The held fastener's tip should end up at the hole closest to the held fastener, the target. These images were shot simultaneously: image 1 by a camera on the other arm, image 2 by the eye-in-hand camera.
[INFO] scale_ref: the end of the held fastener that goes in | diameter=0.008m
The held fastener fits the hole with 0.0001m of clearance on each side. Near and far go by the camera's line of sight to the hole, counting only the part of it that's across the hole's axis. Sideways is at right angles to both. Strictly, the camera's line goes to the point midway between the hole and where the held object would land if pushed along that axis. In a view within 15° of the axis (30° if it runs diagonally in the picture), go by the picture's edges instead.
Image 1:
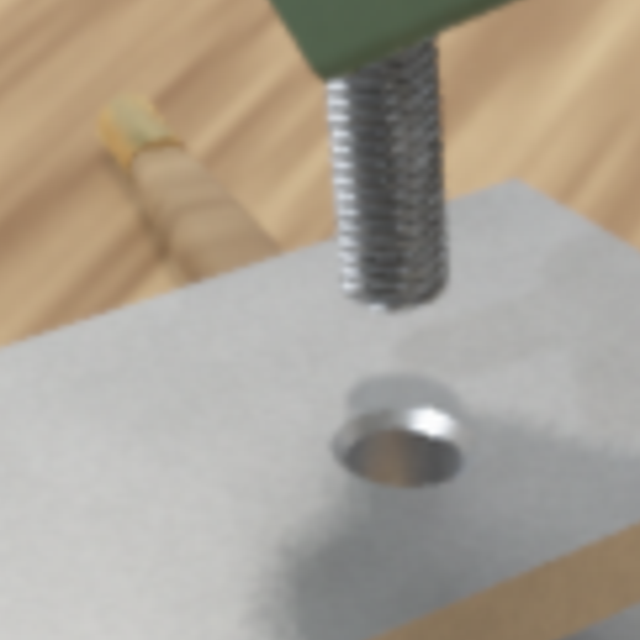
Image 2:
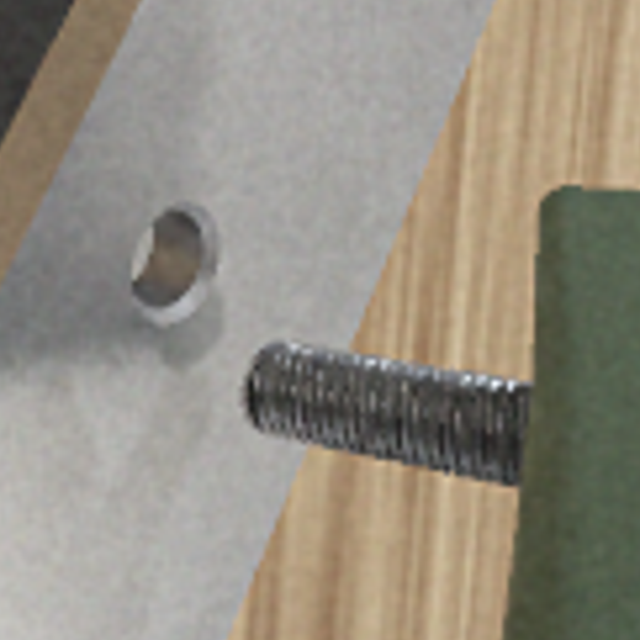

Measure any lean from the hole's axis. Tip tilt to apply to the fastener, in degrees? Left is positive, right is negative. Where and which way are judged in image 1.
+5°
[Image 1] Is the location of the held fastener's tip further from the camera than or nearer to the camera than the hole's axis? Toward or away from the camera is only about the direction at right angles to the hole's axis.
Further
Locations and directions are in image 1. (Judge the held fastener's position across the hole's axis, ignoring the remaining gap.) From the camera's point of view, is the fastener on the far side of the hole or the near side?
The far side
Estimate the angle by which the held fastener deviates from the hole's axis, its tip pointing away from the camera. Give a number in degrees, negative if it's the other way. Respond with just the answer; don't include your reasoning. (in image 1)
+5
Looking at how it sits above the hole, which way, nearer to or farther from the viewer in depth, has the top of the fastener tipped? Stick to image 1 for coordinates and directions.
Toward the viewer
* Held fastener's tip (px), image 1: [395, 284]
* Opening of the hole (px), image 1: [405, 447]
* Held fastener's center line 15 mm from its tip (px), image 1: [384, 106]
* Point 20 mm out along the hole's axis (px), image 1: [418, 194]
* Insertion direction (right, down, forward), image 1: [-0.10, 0.88, 0.47]
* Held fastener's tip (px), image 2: [269, 386]
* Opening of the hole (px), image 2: [176, 263]
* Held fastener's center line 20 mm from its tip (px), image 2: [474, 425]
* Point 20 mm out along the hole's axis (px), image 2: [364, 325]
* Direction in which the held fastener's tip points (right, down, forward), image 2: [-0.83, -0.01, 0.56]
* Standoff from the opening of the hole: 7.1 mm
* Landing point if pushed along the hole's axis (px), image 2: [207, 363]
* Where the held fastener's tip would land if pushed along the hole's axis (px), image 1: [391, 369]
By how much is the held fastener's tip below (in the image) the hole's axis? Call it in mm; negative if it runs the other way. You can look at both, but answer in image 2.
+6.9
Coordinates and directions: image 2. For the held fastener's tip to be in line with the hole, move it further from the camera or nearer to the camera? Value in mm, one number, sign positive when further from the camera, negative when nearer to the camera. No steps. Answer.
-8.2
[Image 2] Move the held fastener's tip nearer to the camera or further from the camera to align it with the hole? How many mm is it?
Nearer, 8.2 mm
